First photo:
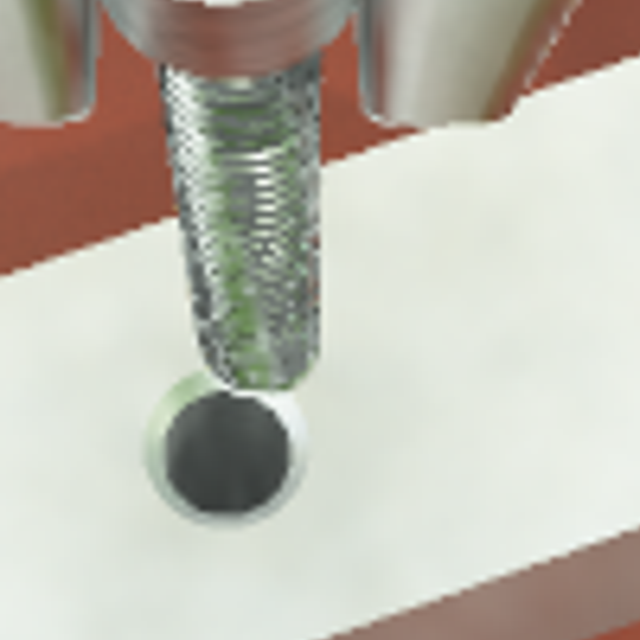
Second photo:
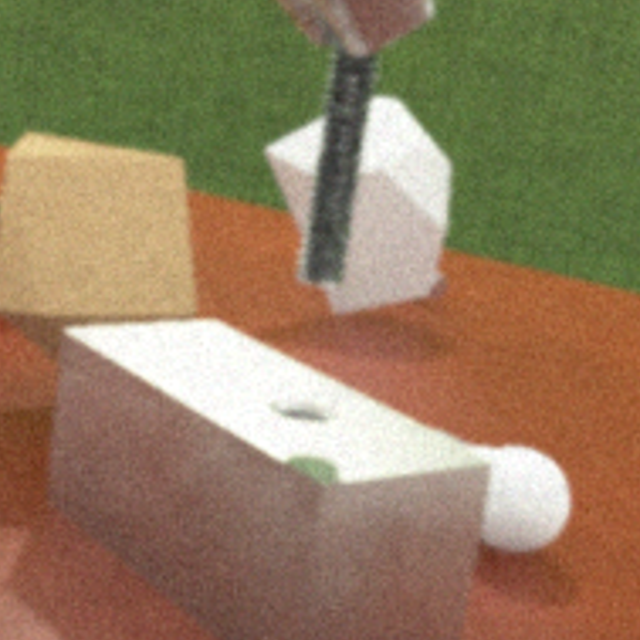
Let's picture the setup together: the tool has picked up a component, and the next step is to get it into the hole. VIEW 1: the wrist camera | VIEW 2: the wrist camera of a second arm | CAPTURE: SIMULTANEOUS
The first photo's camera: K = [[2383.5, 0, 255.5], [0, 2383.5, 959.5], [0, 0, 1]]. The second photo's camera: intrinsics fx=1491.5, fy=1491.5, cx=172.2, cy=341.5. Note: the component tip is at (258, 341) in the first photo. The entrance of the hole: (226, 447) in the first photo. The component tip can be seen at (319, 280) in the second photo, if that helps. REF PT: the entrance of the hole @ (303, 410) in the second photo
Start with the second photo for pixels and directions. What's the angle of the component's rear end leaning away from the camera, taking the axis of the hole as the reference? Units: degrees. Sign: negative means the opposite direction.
-1
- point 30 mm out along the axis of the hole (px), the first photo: (221, 281)
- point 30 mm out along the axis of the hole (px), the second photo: (329, 230)
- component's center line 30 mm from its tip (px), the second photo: (349, 94)
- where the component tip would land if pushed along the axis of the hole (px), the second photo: (301, 406)
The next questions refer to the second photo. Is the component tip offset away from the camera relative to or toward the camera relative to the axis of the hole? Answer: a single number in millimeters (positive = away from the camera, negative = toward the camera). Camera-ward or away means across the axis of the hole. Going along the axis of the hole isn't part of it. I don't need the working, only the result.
+2.2
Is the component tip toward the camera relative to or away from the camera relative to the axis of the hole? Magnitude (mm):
away, 2.2 mm
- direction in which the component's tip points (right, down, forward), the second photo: [-0.13, 0.95, 0.29]
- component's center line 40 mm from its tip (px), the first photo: (236, 25)
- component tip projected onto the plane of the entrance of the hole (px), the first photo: (258, 451)
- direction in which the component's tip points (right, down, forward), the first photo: [0.03, 0.11, 0.99]
